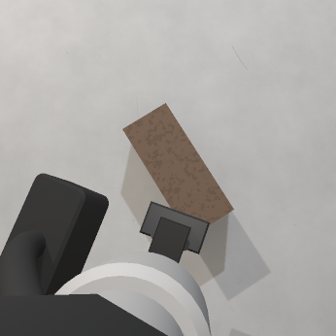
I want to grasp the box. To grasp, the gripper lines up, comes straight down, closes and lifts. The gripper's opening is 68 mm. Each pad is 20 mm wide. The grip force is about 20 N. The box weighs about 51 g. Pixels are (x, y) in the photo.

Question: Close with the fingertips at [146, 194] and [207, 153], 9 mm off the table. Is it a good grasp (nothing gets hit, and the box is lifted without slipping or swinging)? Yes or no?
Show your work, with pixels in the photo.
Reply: Way in: clear.
The fingers overlap it by 36 mm from their tips.
Width at the pads: 42 mm
Once gripped, the pads press on it head-on.
Weight: about 51 g
Center of mass: [178, 172], 1 mm horizontally from the middle of where it's gripped
The pads can hold that.
Answer: Yes
